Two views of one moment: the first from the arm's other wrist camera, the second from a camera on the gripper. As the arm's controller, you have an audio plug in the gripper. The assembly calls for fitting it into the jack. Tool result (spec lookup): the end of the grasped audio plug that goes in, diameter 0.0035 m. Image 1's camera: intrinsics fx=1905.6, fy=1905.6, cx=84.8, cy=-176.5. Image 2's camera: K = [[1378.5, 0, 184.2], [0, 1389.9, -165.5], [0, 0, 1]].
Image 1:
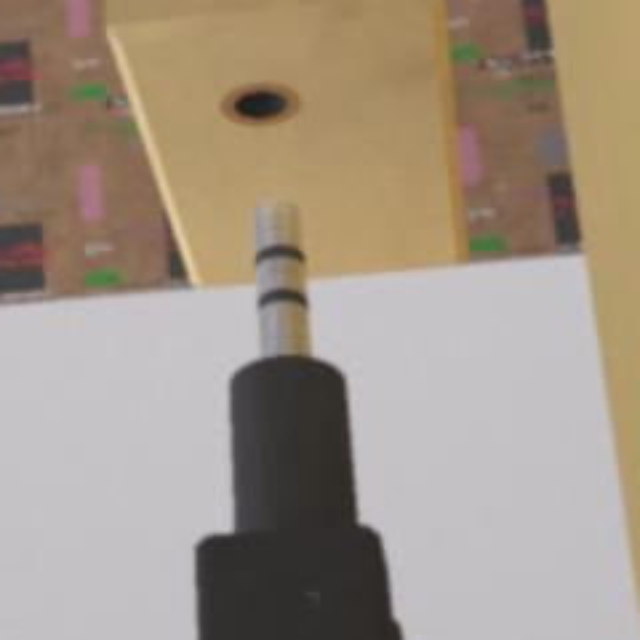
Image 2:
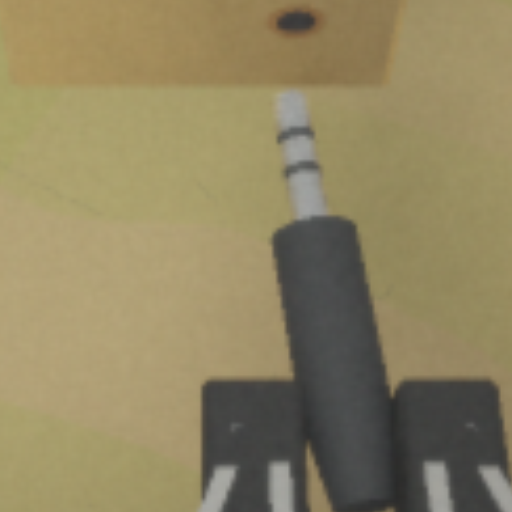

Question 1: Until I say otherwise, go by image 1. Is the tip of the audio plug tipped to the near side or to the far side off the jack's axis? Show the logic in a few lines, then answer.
Tip at (276, 208)
20 mm back along its center line: (293, 470)
If it were straight, that would be at (296, 486)
The difference has a component of 13.7 px to the near side
At about 5.82 px/mm, that's 13.7 / 5.82 = 2.4 mm
Its tail end leans asin(2.4 / 20) = 7° that way, so its tip points to the far side
Answer: far side
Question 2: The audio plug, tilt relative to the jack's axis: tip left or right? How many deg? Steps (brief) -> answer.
Tip at (276, 208)
20 mm back along its center line: (293, 470)
If it were straight, that would be at (296, 486)
The difference has a component of 2.6 px left
At about 15.65 px/mm, that's 2.6 / 15.65 = 0.2 mm
Its tail end leans asin(0.2 / 20) = 1° that way, so its tip points right
Answer: right, 1°
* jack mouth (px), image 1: (260, 104)
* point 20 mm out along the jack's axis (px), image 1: (278, 363)
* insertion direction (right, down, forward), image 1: [0.00, -0.77, 0.64]
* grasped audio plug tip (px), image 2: (288, 95)
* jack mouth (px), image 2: (296, 21)
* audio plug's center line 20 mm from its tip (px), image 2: (326, 300)
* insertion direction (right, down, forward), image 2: [0.00, -0.77, 0.64]
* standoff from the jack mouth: 7.9 mm
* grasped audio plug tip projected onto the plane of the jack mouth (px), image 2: (284, 24)
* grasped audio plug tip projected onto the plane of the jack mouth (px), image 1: (269, 112)
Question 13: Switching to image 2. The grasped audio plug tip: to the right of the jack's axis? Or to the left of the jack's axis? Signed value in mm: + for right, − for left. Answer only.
-1.2
